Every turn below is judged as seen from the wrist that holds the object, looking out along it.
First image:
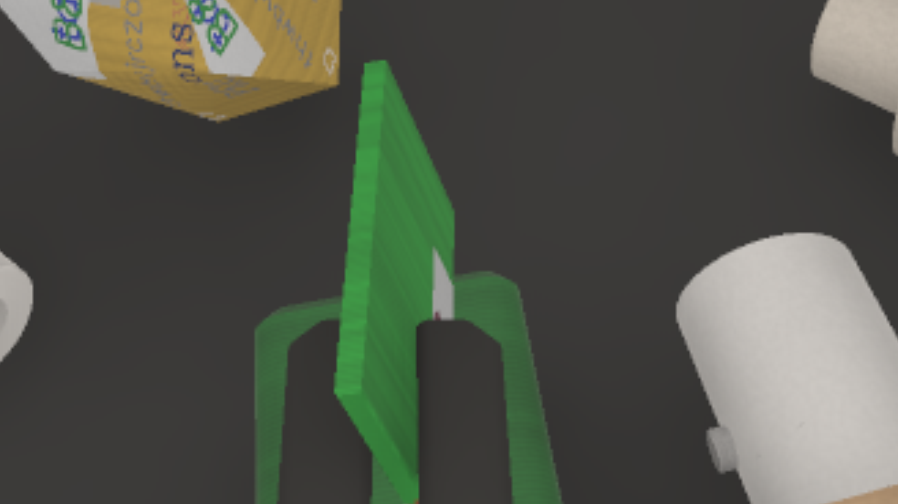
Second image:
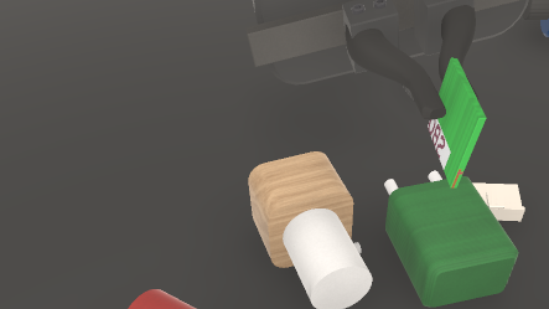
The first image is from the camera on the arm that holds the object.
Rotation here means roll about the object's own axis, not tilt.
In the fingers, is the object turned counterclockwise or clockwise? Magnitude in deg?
17° counterclockwise
